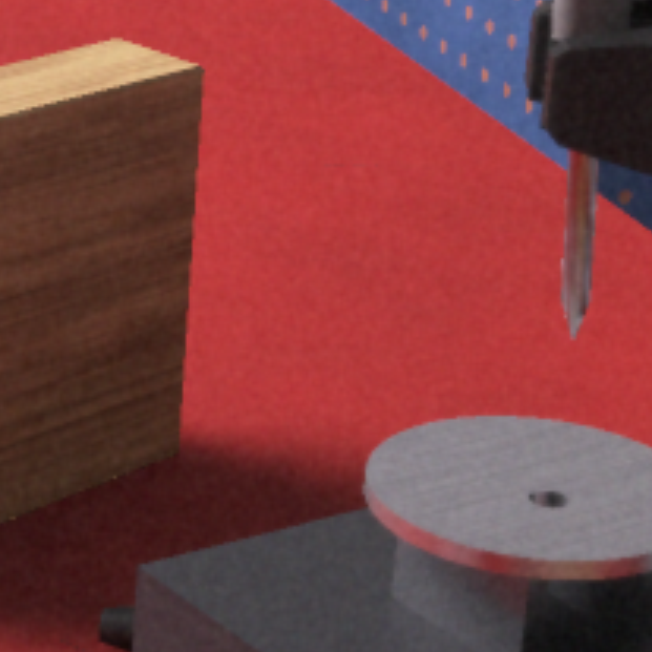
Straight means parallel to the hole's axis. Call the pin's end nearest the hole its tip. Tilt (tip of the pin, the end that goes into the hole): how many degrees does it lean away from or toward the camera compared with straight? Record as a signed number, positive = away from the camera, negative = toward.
10°
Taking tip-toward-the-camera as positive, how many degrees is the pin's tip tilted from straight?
-10 degrees
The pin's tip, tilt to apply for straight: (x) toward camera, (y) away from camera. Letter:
x
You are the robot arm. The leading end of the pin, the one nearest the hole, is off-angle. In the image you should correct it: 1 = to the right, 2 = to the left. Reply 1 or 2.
2
